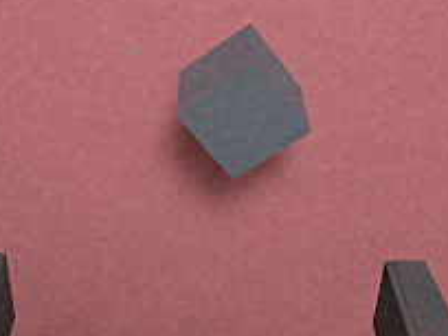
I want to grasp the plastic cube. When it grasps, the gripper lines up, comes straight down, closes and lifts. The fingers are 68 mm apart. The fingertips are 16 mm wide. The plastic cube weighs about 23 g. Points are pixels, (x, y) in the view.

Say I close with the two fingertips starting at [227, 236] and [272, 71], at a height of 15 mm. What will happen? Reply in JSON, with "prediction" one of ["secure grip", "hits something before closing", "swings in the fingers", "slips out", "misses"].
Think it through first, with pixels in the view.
Way in: a finger hits the plastic cube at [250, 84].
Answer: {"prediction": "hits something before closing"}
